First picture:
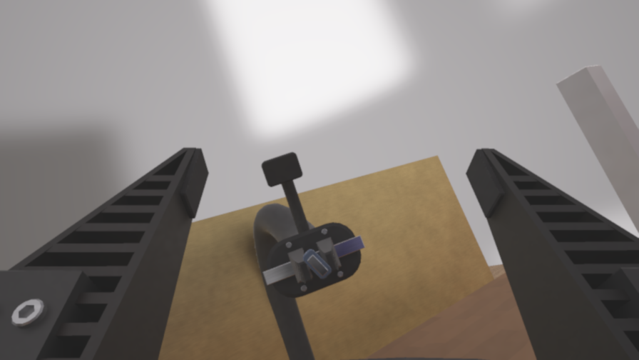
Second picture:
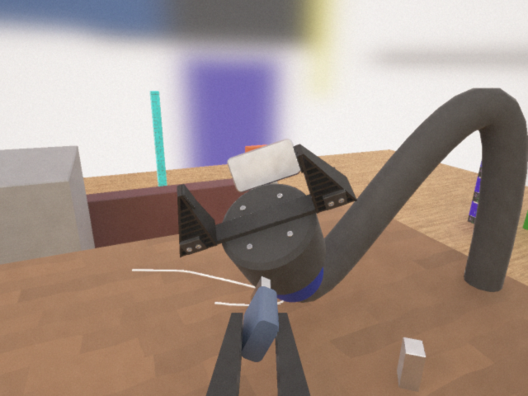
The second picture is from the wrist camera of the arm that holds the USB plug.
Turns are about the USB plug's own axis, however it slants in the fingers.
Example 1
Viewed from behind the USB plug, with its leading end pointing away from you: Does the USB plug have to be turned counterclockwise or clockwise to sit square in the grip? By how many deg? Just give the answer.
Counterclockwise, 25 degrees
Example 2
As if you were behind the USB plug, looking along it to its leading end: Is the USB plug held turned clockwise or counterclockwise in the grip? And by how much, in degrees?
Clockwise, 25 degrees
